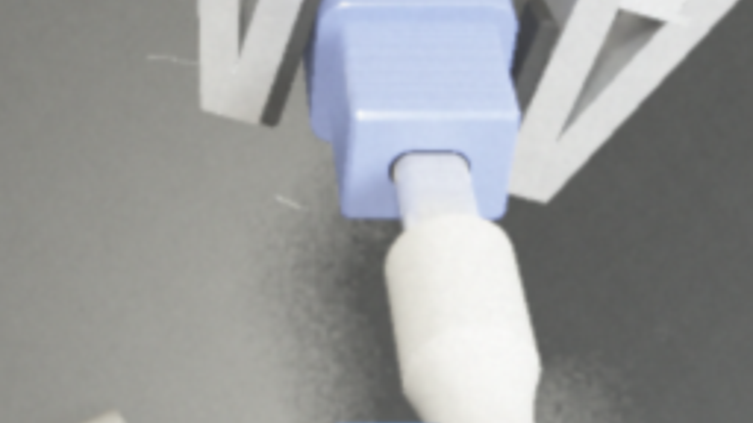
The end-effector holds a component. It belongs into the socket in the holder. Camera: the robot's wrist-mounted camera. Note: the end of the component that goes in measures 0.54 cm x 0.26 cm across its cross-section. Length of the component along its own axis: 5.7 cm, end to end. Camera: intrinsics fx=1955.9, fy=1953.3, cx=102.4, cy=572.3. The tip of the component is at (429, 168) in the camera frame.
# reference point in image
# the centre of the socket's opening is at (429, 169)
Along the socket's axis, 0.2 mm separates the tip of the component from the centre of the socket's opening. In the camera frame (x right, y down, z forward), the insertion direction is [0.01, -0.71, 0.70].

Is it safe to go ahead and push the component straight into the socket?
Yes. It's lined up and straight, so slide it straight in.
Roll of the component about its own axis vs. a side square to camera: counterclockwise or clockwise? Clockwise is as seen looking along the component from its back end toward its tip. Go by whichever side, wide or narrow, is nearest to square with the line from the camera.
clockwise
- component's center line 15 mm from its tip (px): (454, 292)
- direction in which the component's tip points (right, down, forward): [0.01, -0.71, 0.70]
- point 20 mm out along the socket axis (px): (462, 339)
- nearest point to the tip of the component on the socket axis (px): (429, 170)
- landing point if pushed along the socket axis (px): (429, 167)
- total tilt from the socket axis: 0°
